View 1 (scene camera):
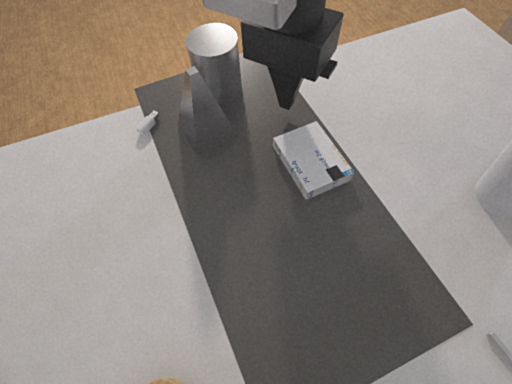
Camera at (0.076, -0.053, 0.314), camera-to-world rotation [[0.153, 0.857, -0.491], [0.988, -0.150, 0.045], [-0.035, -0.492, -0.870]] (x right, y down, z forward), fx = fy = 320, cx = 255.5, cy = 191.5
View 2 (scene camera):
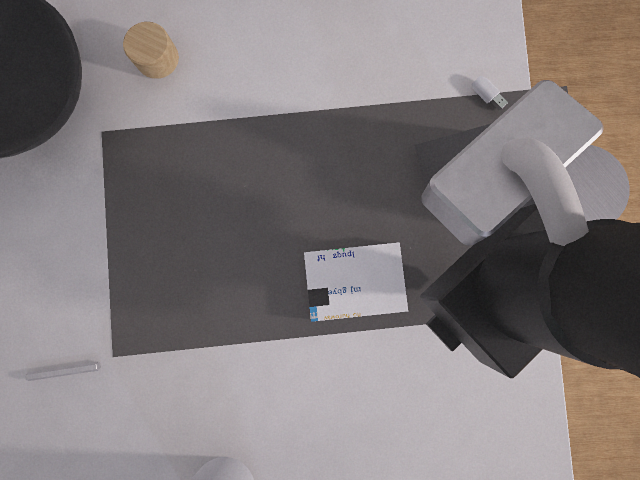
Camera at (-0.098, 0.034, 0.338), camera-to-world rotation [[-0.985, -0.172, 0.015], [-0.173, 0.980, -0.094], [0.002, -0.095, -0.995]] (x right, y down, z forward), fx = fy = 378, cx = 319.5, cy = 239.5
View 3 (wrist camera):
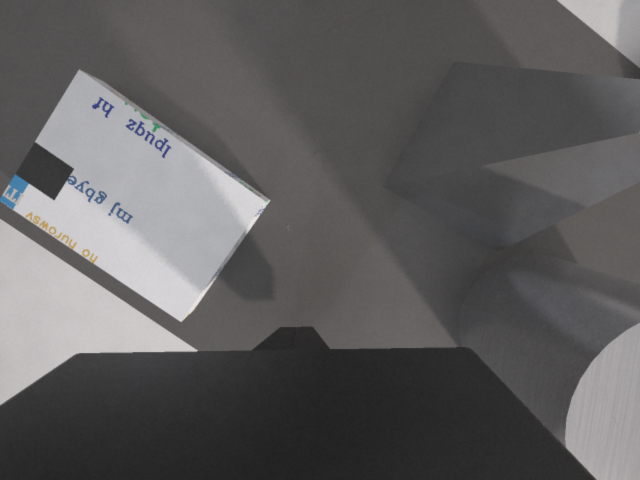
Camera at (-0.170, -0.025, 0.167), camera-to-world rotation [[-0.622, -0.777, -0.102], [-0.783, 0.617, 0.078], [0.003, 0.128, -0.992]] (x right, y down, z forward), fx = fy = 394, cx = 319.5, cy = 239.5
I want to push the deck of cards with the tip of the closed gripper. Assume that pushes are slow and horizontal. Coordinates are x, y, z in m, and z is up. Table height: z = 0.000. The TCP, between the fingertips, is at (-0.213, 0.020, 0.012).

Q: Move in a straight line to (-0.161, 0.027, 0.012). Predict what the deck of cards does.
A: It slides along with almost no turn.

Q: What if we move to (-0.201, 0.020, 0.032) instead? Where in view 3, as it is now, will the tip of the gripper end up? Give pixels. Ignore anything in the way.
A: (274, 339)
